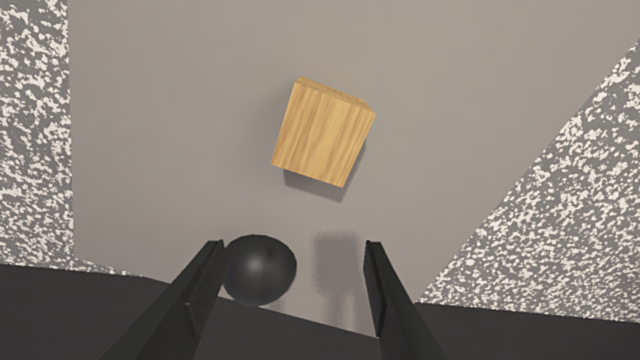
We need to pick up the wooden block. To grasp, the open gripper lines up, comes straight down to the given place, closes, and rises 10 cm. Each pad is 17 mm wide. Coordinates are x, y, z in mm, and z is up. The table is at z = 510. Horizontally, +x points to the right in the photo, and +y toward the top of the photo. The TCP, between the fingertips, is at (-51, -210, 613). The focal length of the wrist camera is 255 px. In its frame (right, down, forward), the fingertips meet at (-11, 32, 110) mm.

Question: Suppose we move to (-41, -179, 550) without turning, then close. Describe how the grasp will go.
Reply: It's held firmly, and lifts cleanly.
